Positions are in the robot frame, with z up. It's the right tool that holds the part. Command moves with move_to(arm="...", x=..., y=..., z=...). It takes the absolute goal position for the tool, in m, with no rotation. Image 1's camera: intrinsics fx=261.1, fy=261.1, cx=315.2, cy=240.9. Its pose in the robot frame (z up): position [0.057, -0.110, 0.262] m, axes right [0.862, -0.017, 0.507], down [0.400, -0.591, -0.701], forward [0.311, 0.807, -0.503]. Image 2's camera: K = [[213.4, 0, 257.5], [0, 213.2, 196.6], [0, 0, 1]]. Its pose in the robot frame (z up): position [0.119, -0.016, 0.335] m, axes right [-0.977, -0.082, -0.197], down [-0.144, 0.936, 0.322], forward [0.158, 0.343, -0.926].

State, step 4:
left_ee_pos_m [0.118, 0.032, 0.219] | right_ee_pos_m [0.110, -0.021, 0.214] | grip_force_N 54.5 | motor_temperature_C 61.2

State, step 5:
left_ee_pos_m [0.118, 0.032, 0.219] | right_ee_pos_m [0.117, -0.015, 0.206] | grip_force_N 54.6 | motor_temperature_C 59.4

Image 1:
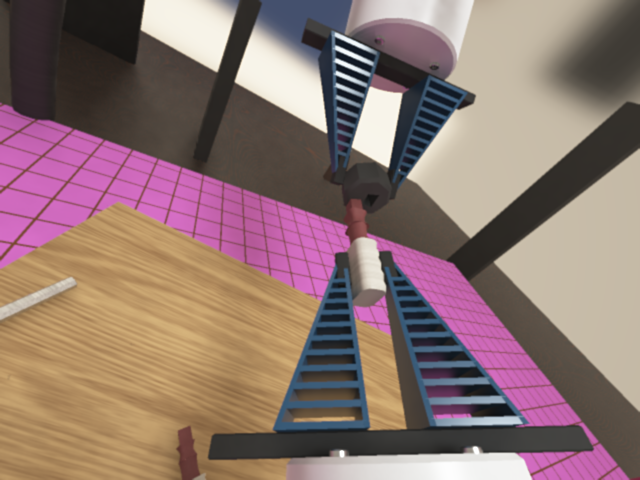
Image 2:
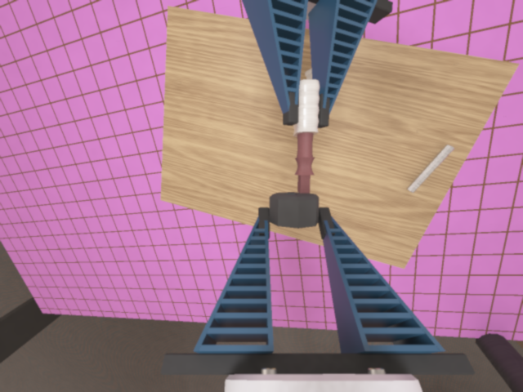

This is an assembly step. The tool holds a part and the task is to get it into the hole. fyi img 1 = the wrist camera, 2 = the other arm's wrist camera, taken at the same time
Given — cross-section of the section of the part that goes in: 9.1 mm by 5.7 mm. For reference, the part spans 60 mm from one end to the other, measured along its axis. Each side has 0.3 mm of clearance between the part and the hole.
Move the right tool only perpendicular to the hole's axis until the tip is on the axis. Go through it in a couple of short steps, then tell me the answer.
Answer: Now at [0.117, -0.015, 0.206]
Move by [0.007, -0.001, 0.007]
x: 0.117 + 0.007 = 0.124
y: -0.015 - 0.001 = -0.016
z: 0.206 + 0.007 = 0.213
Answer: move_to(arm="right", x=0.124, y=-0.016, z=0.213)
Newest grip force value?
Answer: 54.6 N
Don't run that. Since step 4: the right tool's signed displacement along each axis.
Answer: [0.007, 0.006, -0.008]
